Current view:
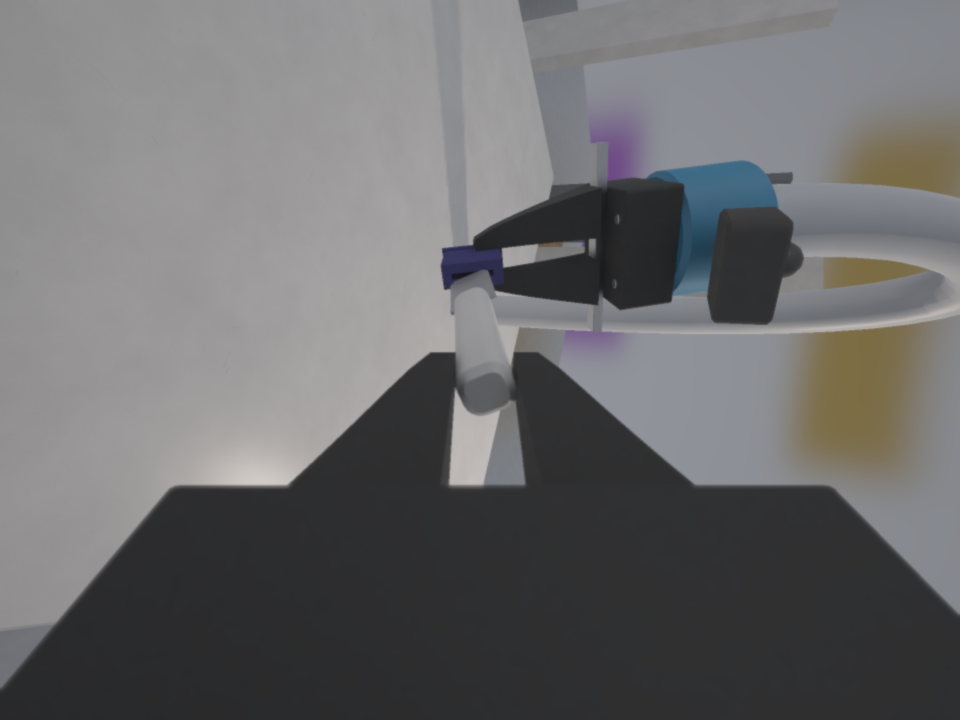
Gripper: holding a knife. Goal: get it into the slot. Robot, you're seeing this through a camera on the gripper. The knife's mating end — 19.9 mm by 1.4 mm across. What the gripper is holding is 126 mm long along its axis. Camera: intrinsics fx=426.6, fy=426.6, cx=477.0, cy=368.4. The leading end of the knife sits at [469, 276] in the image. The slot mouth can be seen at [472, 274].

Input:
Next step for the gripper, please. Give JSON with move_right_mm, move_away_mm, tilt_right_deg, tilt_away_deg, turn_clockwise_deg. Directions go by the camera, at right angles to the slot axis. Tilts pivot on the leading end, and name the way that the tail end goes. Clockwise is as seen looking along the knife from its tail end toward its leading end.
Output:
{"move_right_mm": 1.8, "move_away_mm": -0.6, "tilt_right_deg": -3, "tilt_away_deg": 3, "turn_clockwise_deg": 16}
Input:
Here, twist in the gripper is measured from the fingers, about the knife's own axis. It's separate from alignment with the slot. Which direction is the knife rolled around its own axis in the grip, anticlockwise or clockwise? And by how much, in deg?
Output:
22° anticlockwise
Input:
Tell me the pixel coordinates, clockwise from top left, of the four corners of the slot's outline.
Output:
[451, 273], [493, 269], [493, 275], [452, 279]
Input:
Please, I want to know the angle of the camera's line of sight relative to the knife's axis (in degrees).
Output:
13
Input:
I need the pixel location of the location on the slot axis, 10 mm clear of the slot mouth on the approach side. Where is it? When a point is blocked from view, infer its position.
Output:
[472, 280]
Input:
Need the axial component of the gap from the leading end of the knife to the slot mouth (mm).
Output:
0.7
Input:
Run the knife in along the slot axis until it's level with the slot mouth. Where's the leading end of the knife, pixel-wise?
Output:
[469, 275]
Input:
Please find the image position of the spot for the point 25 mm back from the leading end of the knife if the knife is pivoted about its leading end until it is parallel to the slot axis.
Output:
[468, 291]
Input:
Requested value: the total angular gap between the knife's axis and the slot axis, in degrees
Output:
4
